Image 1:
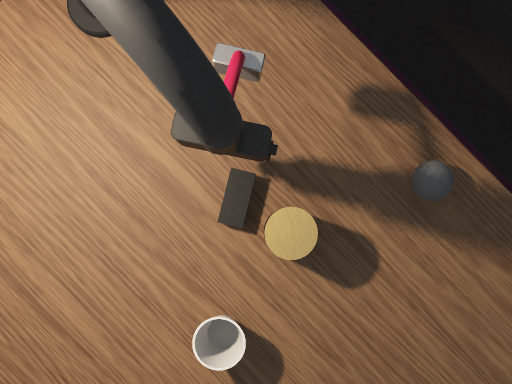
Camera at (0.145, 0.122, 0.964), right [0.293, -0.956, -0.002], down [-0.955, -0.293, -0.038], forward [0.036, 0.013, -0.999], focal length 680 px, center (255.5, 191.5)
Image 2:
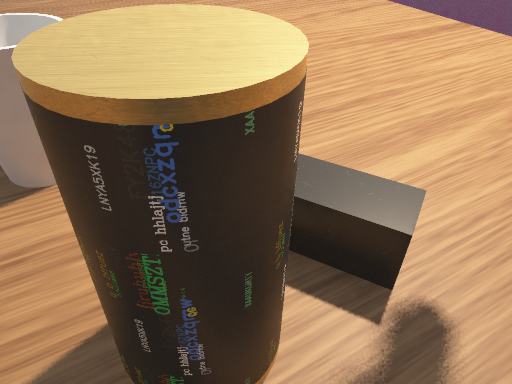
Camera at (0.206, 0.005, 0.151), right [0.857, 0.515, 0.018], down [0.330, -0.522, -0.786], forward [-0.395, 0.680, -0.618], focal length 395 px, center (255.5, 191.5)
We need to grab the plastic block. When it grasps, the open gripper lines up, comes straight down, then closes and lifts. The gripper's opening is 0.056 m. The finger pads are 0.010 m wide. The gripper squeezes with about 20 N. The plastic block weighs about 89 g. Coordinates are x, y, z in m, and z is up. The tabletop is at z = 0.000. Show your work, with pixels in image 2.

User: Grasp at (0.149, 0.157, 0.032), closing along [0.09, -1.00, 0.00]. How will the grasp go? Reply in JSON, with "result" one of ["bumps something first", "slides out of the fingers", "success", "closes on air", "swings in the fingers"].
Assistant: Open fingertips: (289, 215) and (326, 155)
Their height above the table: 0.032 m
Way in: a finger hits the can at (261, 13).
Answer: {"result": "bumps something first"}
